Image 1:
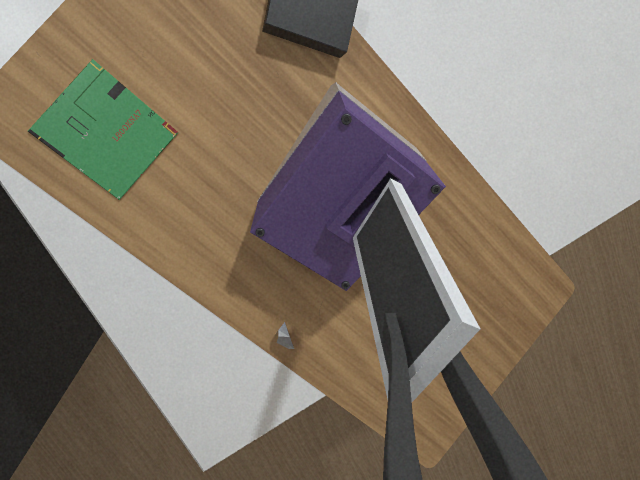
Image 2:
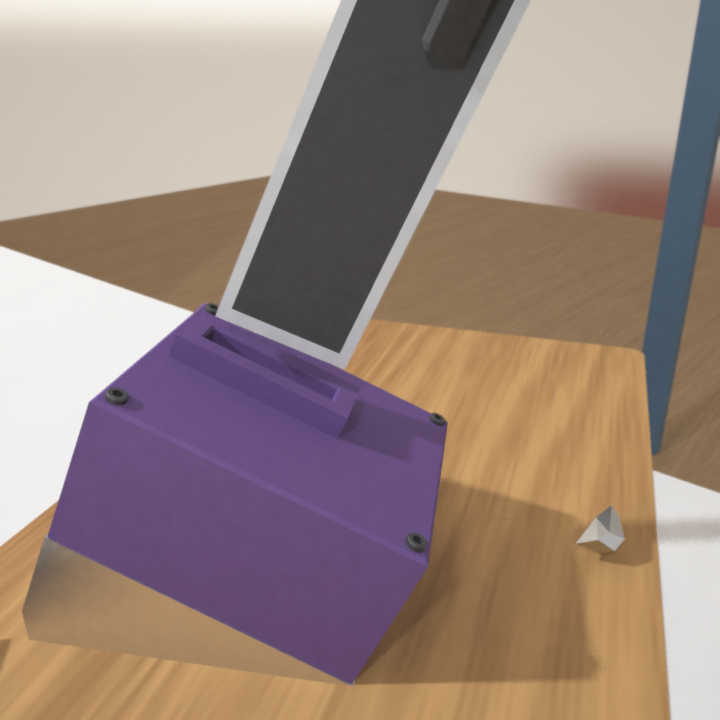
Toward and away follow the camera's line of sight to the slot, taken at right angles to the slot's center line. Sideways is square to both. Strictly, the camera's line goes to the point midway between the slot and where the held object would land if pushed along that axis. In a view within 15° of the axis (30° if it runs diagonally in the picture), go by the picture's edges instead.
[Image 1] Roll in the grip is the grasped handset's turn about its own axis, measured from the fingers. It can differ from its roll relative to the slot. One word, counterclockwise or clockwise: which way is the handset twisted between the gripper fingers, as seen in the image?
clockwise
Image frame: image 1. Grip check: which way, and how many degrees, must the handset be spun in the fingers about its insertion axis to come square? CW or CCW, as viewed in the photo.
CCW 27°
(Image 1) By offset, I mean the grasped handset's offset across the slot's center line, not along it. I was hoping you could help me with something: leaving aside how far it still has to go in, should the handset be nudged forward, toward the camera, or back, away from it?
forward
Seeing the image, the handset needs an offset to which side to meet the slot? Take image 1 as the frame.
The left
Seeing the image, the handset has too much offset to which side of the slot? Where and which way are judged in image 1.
The right
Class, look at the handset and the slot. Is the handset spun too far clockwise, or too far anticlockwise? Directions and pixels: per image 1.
anticlockwise
